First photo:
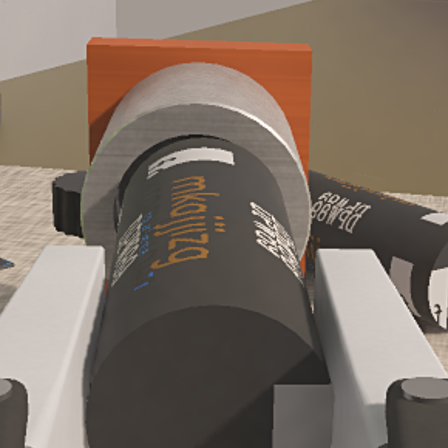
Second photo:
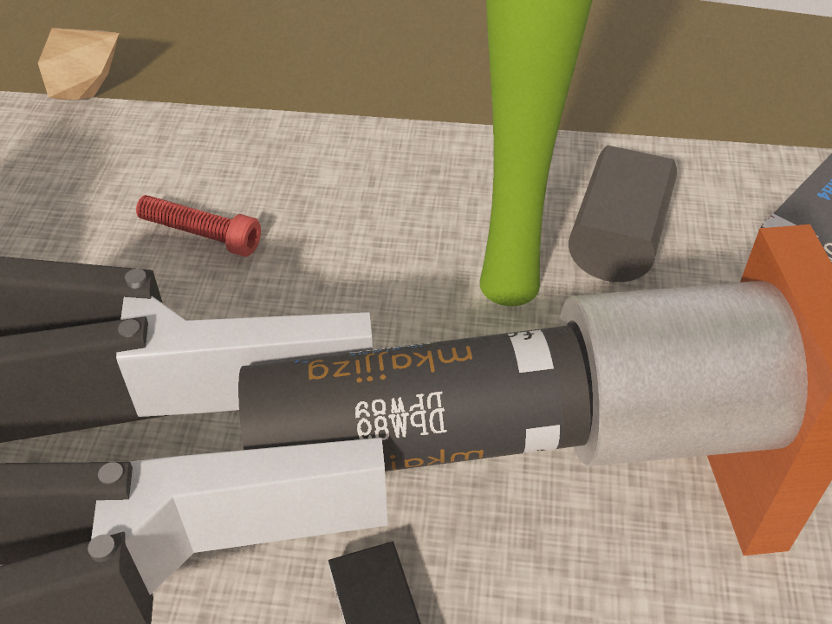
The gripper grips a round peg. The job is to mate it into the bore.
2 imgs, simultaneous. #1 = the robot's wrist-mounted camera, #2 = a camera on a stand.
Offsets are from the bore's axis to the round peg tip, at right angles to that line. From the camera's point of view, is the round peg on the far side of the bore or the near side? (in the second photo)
The near side
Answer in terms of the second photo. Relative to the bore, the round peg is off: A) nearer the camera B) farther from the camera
A
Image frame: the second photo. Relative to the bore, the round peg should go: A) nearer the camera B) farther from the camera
B
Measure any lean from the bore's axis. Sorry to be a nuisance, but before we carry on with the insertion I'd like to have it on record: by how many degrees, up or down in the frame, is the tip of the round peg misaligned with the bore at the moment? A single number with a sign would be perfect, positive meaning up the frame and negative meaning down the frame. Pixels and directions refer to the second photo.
+2°
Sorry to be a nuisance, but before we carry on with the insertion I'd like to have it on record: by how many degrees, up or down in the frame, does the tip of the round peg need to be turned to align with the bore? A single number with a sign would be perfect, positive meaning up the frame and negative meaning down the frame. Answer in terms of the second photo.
-2°
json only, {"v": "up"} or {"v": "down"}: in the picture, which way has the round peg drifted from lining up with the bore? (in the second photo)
{"v": "down"}
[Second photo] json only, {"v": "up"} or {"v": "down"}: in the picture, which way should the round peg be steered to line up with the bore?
{"v": "up"}
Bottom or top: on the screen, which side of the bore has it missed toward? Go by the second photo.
bottom
